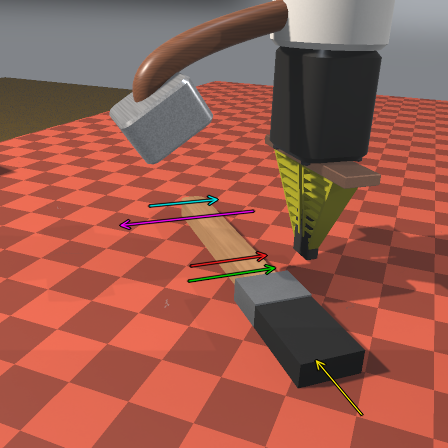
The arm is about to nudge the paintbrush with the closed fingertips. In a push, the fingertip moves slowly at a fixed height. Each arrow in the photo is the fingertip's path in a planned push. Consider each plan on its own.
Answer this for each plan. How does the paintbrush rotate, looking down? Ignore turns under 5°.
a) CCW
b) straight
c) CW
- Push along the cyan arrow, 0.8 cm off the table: c
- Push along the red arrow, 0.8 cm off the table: c
